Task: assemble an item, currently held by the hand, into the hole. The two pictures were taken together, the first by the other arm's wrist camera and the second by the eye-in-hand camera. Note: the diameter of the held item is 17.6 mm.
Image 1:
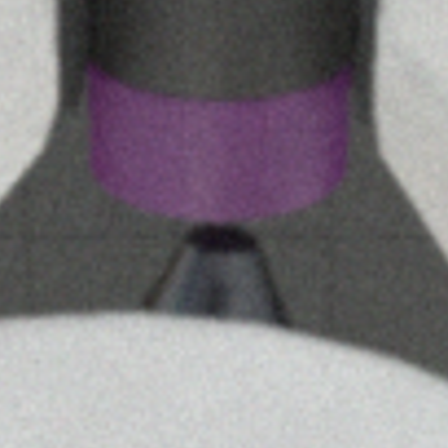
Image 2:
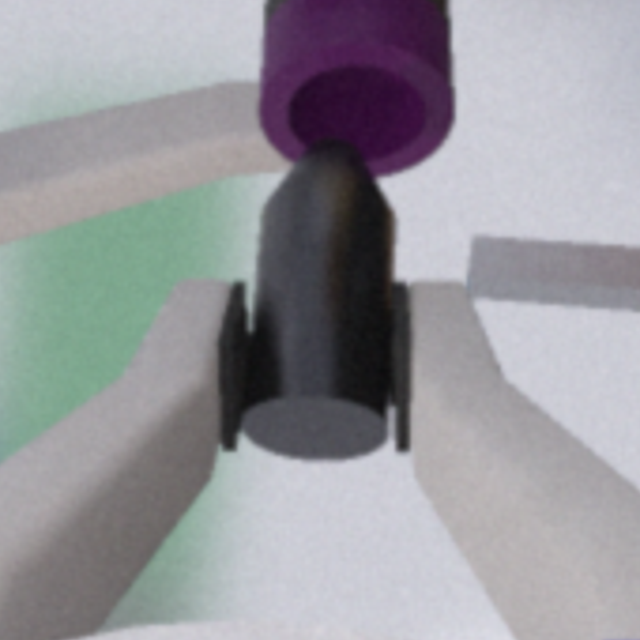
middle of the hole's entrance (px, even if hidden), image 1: x=218, y=159
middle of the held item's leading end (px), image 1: x=222, y=239
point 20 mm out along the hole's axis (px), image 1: x=217, y=326
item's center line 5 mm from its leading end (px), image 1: x=218, y=282
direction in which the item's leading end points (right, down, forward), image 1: [0.08, -0.95, -0.30]
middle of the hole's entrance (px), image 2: x=356, y=115
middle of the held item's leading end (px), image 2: x=332, y=155
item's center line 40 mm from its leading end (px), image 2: x=315, y=426
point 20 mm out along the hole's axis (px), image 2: x=356, y=230
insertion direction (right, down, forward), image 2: [0.03, -0.83, 0.56]
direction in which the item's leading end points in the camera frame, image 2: [0.06, -0.87, 0.49]
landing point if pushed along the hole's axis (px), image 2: x=333, y=113
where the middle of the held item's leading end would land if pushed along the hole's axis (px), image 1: x=222, y=173
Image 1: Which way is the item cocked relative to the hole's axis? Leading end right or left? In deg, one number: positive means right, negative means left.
4
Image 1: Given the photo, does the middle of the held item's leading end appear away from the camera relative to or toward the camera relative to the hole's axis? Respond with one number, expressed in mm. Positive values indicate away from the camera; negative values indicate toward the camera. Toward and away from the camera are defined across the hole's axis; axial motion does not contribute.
-3
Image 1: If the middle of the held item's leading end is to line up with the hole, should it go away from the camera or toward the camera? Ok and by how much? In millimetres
away, 3 mm
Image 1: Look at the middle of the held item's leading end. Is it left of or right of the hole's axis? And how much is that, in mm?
0 mm
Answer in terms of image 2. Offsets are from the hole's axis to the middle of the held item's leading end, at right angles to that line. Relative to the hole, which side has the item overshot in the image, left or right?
Left
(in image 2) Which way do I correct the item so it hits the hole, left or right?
right
